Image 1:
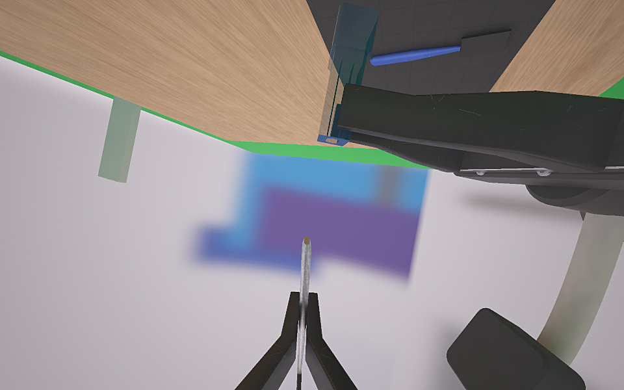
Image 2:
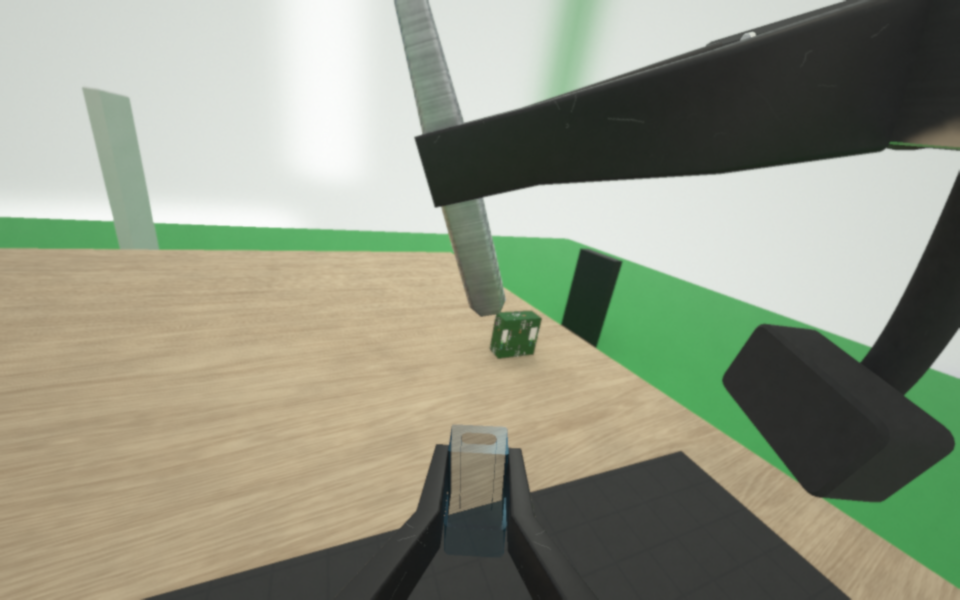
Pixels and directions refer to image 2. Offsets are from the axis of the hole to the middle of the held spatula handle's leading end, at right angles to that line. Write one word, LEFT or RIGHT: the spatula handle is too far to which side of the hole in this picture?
RIGHT
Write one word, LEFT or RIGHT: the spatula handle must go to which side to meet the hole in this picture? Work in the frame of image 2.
LEFT
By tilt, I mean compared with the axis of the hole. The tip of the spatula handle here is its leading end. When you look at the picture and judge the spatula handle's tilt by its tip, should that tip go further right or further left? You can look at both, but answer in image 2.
The tip should go further left.
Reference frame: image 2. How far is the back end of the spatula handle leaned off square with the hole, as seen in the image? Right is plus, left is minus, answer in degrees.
-15°
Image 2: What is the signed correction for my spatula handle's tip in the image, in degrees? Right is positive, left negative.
-15°
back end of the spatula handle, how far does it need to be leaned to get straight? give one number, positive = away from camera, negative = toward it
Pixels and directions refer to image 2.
+8°
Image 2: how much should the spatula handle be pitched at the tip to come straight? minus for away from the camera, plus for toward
+8°
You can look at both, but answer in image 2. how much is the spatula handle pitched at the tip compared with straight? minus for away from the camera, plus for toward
-8°
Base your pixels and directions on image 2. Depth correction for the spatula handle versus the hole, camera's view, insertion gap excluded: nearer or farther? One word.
nearer
